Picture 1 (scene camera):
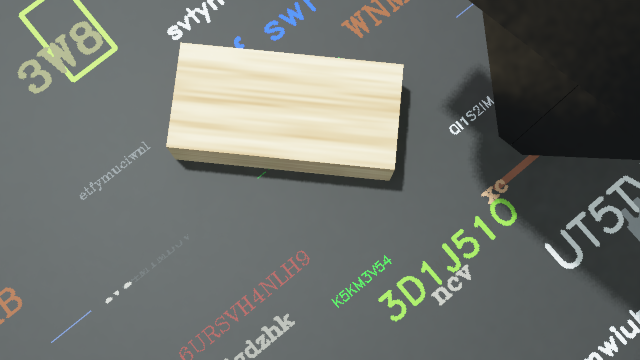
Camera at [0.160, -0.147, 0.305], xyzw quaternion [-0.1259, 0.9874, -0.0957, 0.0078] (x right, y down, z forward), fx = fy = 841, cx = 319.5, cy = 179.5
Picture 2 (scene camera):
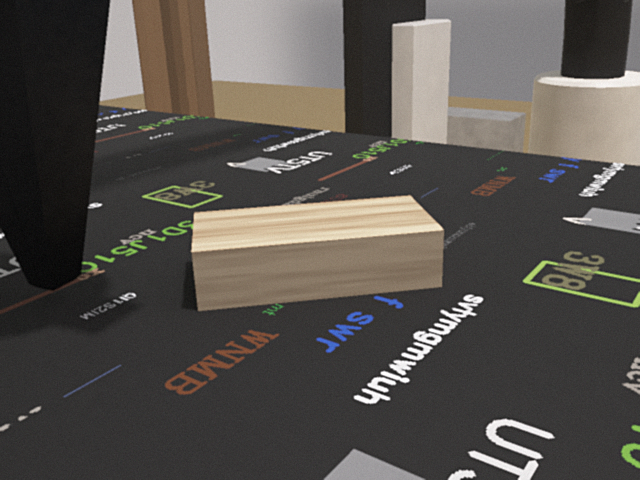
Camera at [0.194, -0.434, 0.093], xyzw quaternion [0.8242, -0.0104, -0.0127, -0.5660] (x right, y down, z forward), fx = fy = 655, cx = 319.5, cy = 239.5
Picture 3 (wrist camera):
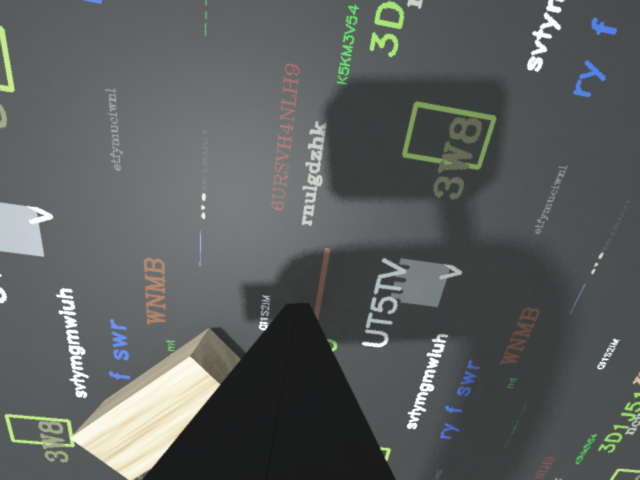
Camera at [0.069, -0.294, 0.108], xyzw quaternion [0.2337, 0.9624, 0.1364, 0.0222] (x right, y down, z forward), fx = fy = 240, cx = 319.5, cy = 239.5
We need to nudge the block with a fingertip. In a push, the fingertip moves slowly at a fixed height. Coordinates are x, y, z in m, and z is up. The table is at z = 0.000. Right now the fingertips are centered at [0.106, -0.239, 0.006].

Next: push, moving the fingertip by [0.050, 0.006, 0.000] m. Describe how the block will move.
It slides along with almost no turn.

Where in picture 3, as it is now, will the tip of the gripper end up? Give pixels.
[218, 362]
